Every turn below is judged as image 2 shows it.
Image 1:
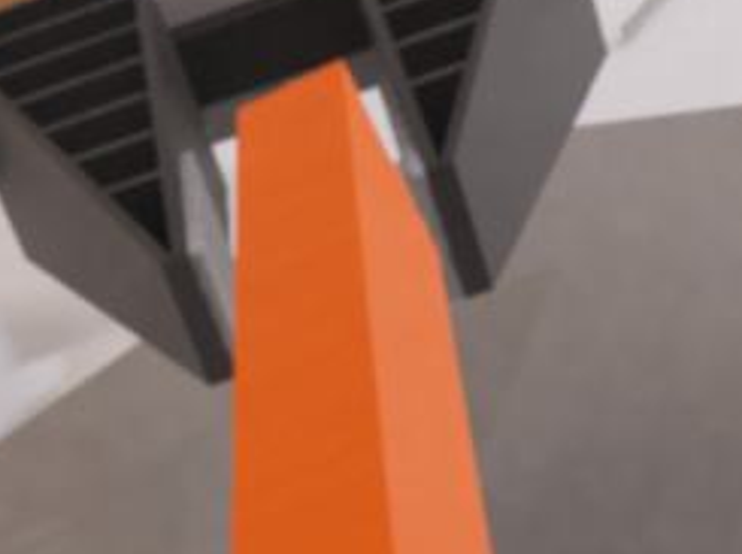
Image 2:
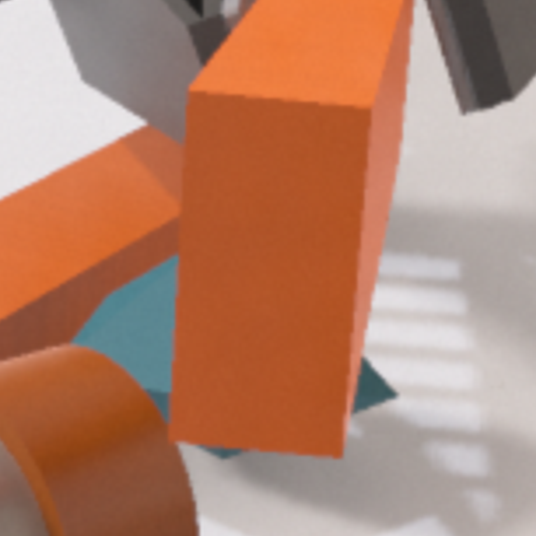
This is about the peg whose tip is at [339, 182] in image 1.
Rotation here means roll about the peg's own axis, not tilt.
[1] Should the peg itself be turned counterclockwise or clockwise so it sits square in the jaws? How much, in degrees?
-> Counterclockwise, 23°
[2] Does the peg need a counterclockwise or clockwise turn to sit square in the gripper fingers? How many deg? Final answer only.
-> Counterclockwise, 23°
